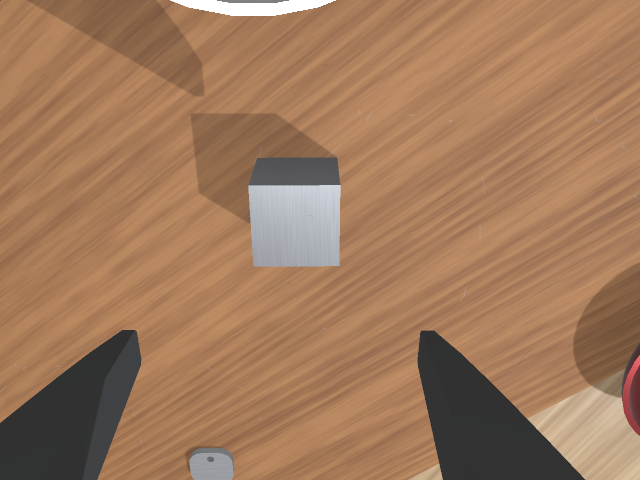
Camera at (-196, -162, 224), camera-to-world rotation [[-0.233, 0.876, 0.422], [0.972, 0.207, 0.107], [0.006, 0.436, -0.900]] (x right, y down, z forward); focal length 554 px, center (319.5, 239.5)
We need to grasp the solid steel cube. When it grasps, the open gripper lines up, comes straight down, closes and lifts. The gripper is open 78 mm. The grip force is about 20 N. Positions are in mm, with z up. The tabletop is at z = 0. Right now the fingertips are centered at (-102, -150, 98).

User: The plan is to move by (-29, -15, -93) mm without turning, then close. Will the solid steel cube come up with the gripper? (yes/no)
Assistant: no

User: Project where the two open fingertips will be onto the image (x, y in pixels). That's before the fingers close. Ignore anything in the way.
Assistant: (173, 142) and (366, 142)
